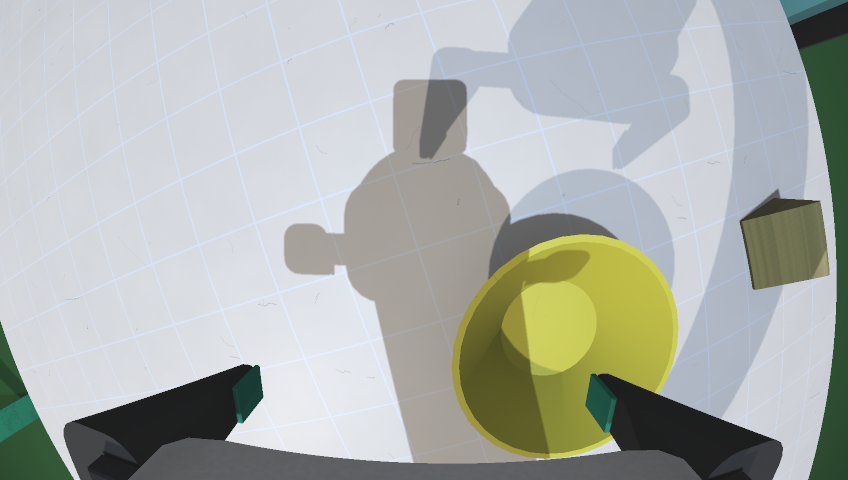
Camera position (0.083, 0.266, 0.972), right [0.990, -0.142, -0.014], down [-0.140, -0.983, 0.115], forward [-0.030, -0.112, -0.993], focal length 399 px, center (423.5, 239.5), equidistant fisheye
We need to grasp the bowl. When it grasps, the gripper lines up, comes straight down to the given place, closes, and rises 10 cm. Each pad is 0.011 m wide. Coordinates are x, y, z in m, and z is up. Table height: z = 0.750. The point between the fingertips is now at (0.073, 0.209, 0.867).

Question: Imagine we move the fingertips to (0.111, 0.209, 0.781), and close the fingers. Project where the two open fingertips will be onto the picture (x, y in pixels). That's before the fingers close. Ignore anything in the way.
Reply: (399, 298) and (594, 300)

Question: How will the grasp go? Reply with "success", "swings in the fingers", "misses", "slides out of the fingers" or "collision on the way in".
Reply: swings in the fingers

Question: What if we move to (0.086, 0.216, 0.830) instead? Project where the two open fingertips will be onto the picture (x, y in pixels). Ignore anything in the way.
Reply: (324, 321) and (584, 325)

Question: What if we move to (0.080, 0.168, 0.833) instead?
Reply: (333, 431) and (572, 431)
